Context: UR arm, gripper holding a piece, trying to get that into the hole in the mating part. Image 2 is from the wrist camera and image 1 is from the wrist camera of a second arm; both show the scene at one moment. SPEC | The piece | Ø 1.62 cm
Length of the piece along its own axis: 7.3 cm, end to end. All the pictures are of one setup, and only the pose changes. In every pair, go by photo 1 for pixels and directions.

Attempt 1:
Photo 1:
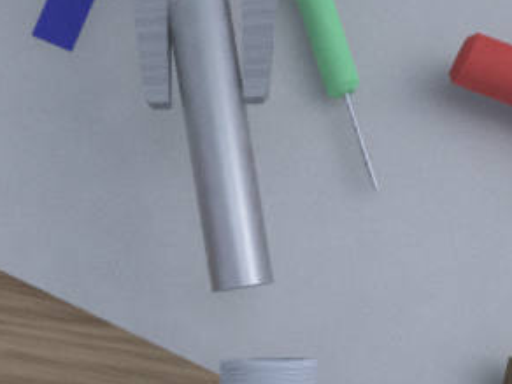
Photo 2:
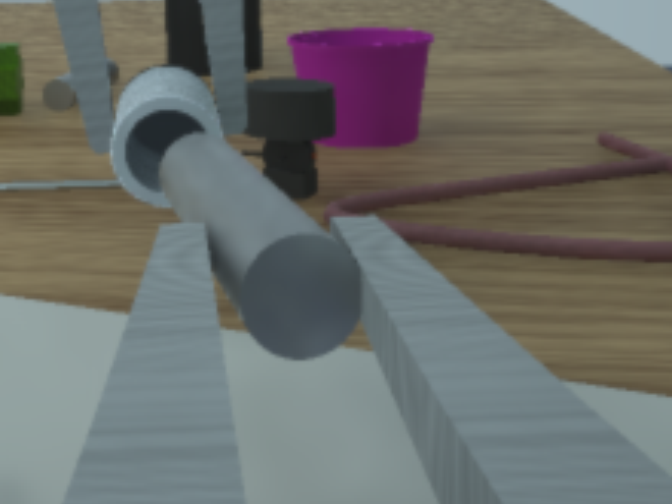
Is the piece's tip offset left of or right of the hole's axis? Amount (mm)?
Left, 6 mm

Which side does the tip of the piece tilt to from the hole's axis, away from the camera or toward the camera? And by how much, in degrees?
Away, 3.3°

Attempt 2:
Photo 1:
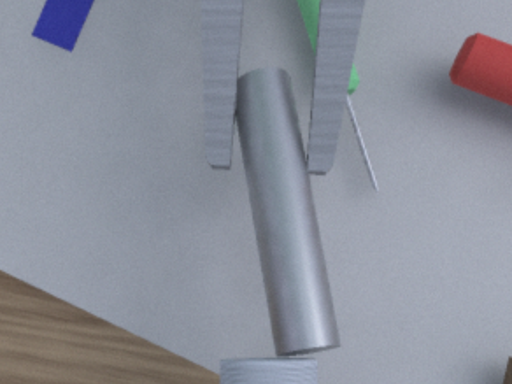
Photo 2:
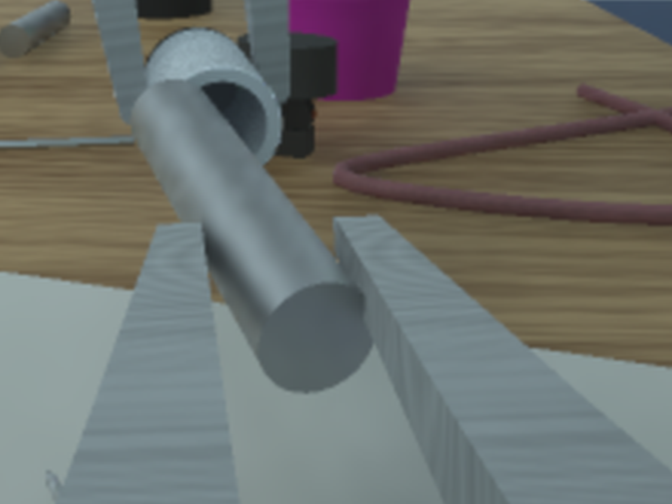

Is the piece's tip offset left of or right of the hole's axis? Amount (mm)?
Right, 10 mm

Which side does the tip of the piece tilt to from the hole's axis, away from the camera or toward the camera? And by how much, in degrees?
Toward, 6.1°

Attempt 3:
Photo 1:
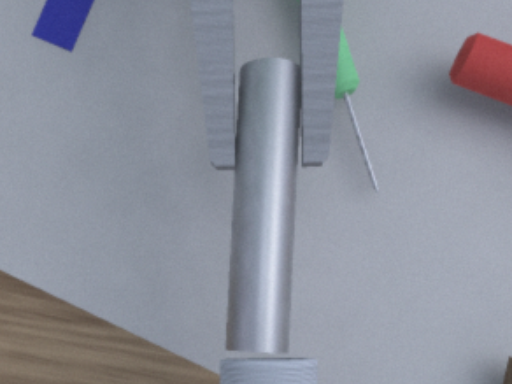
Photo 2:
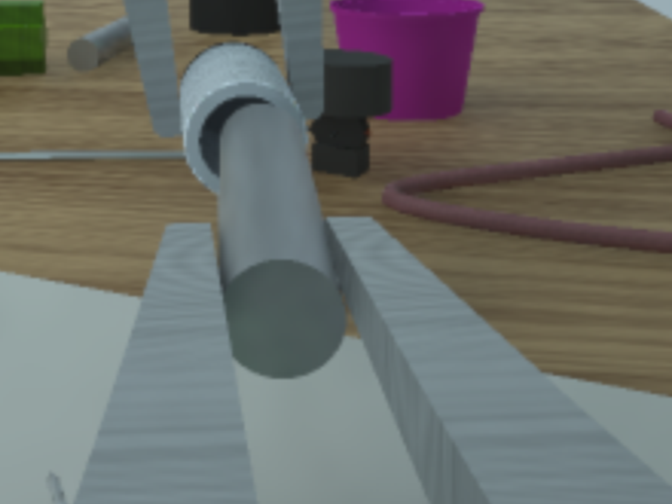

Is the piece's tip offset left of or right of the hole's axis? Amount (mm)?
Left, 3 mm

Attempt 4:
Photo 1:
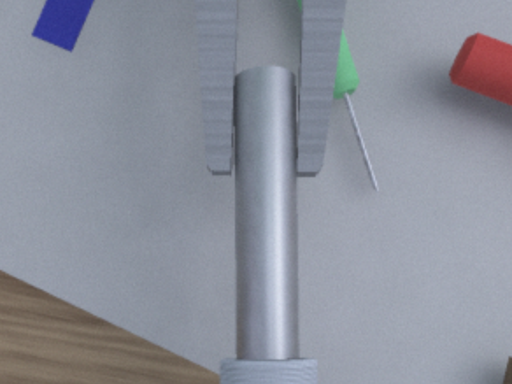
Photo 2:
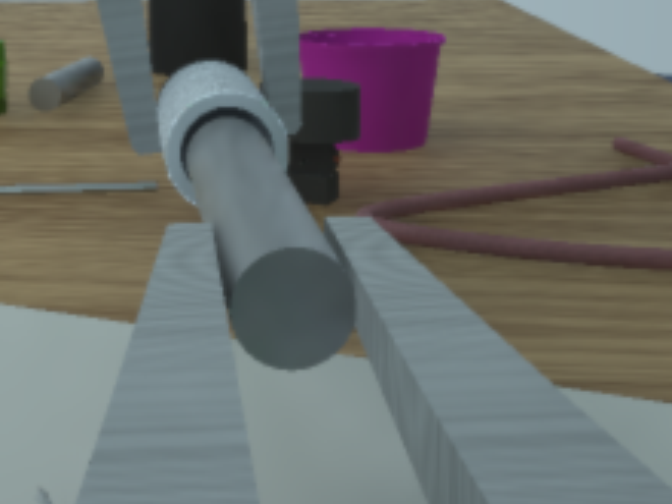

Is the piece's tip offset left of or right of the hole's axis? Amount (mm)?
0 mm

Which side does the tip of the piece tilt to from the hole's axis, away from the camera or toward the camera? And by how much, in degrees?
0.0°

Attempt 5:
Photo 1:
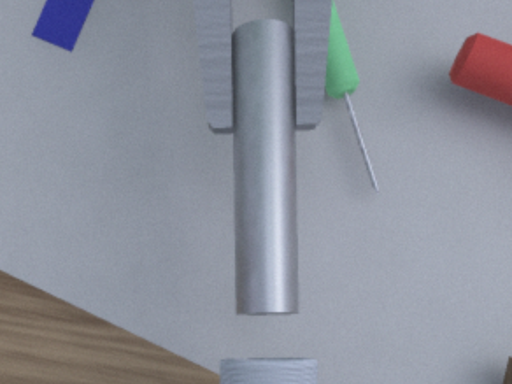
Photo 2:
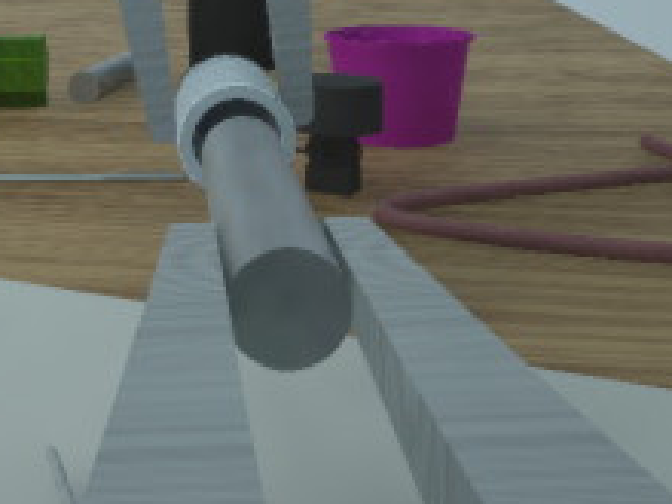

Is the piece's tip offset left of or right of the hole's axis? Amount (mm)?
0 mm

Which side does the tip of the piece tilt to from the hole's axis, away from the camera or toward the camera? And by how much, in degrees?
0.0°
